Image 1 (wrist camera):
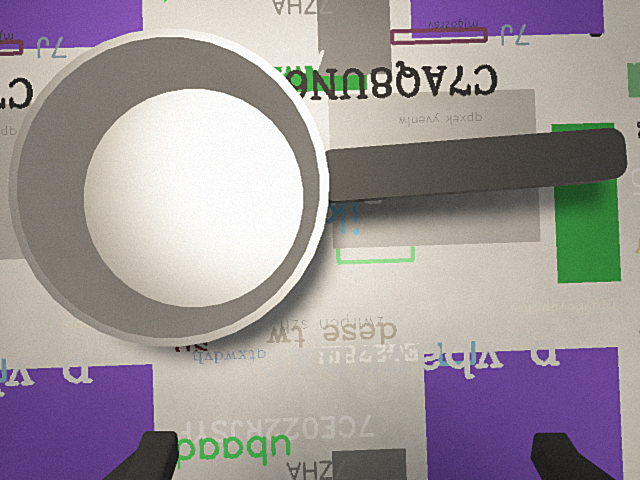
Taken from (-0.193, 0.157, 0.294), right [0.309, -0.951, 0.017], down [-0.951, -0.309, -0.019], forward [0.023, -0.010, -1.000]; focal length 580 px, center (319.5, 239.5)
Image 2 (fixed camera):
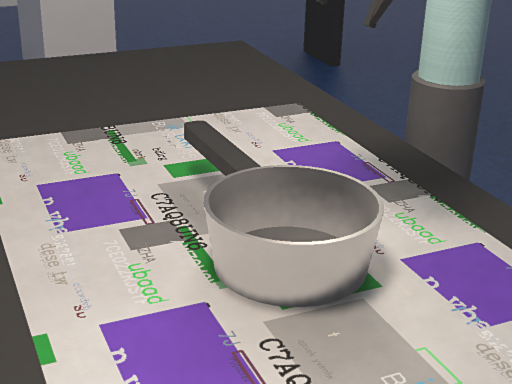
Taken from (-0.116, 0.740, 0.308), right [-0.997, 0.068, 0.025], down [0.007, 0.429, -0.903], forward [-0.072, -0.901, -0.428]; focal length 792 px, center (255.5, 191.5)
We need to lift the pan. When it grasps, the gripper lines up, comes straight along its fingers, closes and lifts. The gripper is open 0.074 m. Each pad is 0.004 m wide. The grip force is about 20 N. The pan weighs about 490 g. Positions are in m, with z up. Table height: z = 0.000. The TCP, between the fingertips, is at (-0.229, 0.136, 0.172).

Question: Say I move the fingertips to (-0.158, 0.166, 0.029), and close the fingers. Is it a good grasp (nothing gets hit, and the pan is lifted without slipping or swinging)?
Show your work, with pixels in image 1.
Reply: Open fingertips: (234, 170) and (395, 172)
Their height above the table: 0.029 m
Way in: a finger hits the pan at (416, 192).
Answer: No.
